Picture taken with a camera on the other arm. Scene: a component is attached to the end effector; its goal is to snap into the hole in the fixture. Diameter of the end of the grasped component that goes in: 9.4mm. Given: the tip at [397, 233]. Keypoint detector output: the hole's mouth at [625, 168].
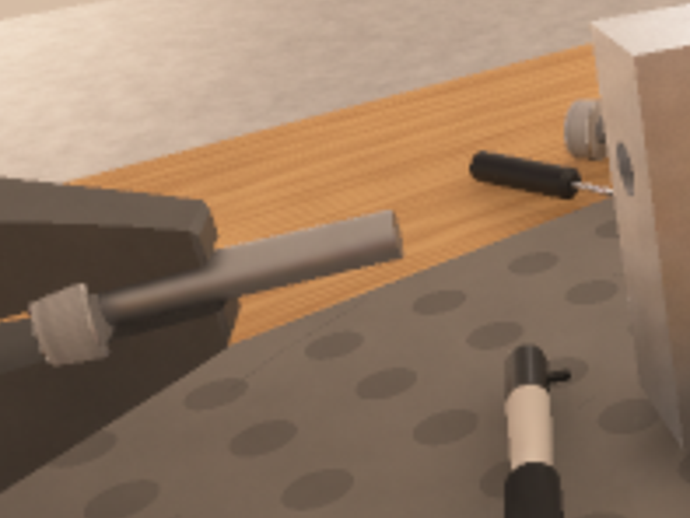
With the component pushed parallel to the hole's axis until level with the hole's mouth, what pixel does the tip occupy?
[624, 180]
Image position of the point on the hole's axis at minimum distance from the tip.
[396, 221]
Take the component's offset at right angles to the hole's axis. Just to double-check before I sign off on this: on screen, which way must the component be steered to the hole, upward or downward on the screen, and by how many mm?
Upward, 2 mm
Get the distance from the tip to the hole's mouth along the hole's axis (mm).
43 mm
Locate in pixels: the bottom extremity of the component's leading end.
[403, 258]
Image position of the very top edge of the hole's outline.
[619, 141]
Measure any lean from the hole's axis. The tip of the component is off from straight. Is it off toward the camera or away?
toward
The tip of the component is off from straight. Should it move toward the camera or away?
away
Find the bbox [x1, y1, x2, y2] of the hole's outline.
[616, 141, 634, 196]
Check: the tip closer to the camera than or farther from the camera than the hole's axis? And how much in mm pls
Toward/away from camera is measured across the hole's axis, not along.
Unclear from this view: probably between 7 mm closer and 6 mm farther. A closer look or another angle would help.
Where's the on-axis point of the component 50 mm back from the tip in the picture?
[104, 302]
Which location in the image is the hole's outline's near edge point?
[632, 167]
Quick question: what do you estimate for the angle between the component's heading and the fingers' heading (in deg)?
0°
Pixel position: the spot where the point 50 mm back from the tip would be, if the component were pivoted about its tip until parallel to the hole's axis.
[91, 305]
